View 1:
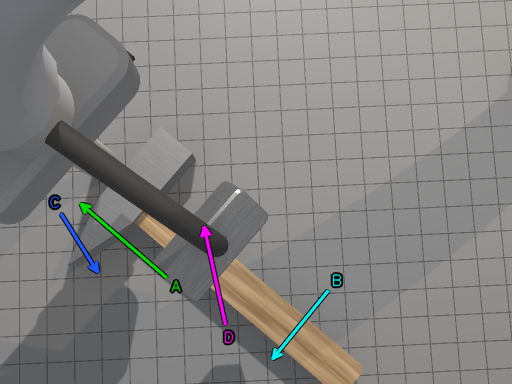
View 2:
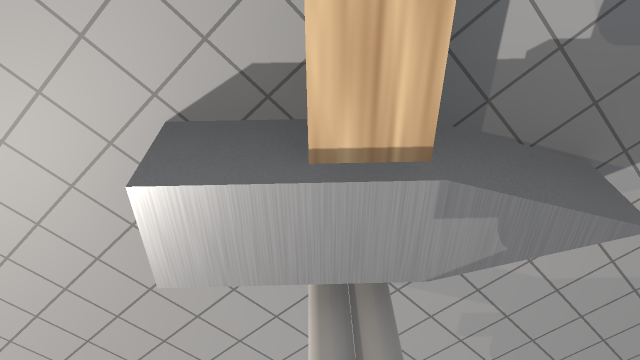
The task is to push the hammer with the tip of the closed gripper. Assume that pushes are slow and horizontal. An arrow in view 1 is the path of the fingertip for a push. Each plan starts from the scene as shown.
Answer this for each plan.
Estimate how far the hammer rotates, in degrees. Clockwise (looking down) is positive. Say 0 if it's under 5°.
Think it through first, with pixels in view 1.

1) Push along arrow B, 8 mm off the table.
Center of mass: [147, 201]
Path: [327, 291] to [273, 358]
Looking along the push, its line passes 146 mm left of the center of mass.
Pushing on the left turns it clockwise.
Answer: 18

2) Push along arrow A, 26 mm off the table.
Center of mass: [147, 201]
Path: [165, 276] to [81, 204]
Looking along the push, its line passes 32 mm left of the center of mass.
Pushing on the left turns it clockwise.
Answer: 34
